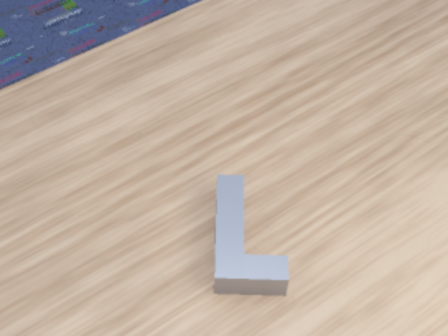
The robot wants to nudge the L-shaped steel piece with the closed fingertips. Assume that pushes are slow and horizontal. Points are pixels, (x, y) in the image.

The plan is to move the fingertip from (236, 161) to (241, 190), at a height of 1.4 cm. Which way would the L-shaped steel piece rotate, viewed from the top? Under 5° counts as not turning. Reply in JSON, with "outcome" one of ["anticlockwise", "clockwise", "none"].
{"outcome": "none"}
